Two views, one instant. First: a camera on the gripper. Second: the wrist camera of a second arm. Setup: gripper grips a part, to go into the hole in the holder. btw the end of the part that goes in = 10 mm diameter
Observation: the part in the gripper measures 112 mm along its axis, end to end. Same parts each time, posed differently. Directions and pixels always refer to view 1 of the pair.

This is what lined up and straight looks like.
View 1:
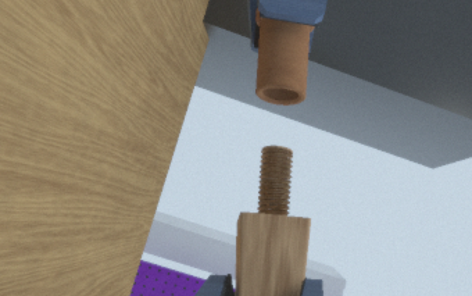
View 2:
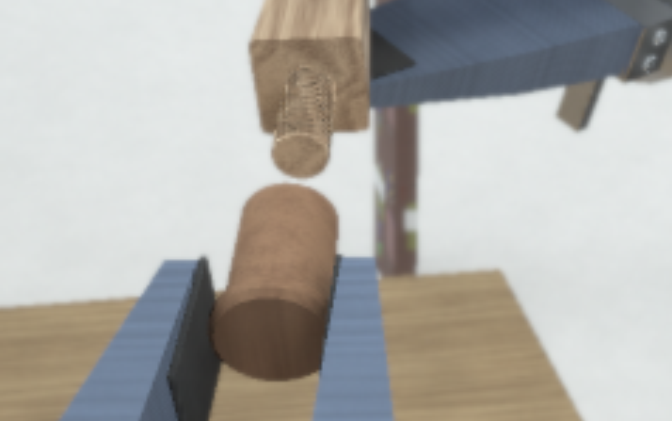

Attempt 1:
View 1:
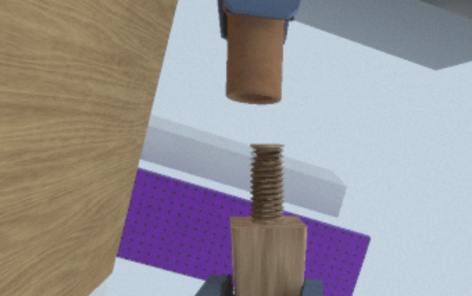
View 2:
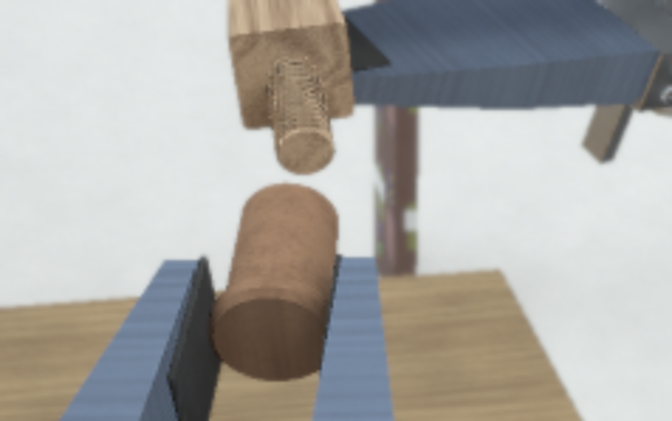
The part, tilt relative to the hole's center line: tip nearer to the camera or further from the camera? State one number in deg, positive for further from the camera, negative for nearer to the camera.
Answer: -10
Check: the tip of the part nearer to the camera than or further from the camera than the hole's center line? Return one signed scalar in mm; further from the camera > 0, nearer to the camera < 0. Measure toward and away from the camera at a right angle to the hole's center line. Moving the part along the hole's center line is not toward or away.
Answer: -1

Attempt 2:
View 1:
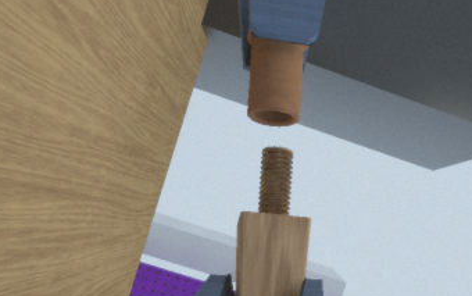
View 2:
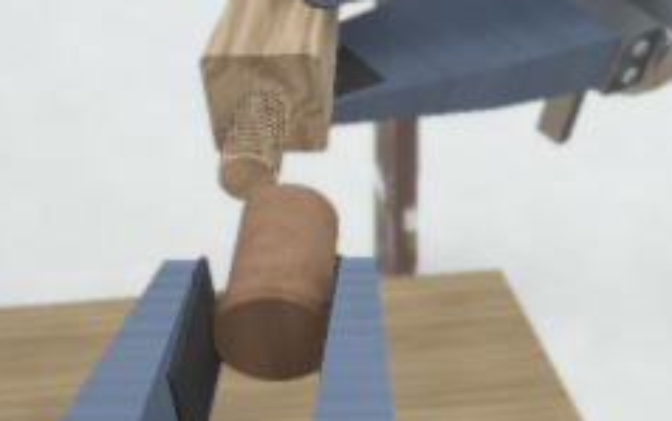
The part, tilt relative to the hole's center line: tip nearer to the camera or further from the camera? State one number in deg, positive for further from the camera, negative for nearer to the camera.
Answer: 2
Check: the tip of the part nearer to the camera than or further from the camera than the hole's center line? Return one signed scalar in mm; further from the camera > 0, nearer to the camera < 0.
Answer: 8

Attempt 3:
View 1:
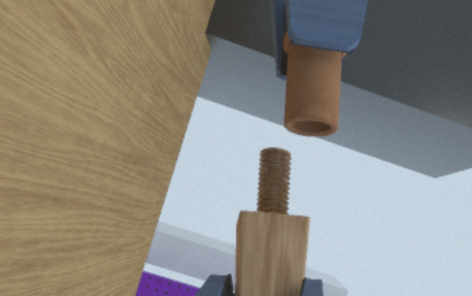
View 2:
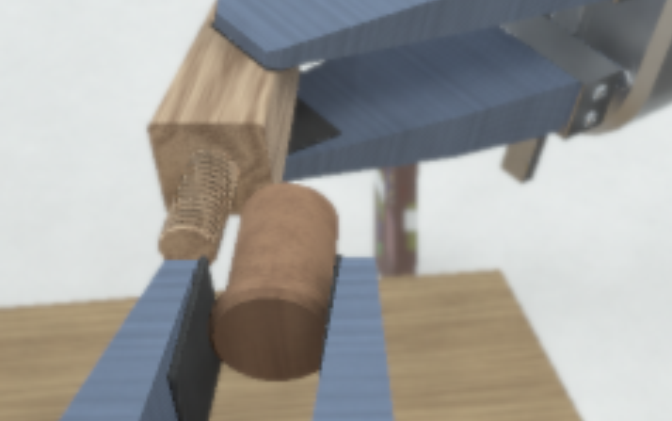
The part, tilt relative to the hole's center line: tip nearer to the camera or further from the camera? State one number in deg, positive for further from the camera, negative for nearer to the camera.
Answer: 3
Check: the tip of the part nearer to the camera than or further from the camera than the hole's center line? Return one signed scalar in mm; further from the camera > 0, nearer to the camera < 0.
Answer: 17

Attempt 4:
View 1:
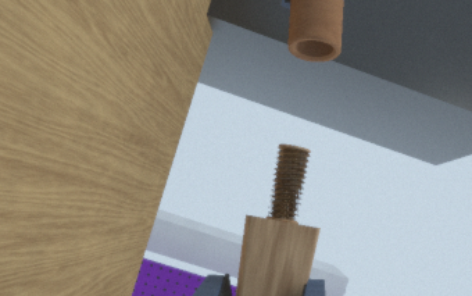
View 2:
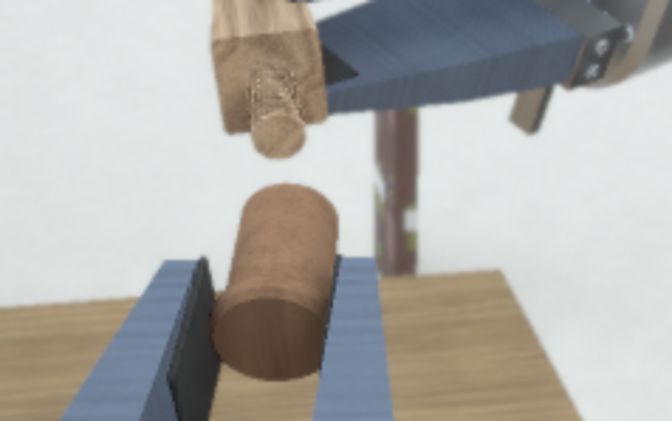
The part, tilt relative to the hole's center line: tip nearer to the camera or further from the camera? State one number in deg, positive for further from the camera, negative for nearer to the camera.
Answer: -10
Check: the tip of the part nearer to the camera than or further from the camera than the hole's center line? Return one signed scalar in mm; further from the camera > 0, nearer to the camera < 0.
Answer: 5
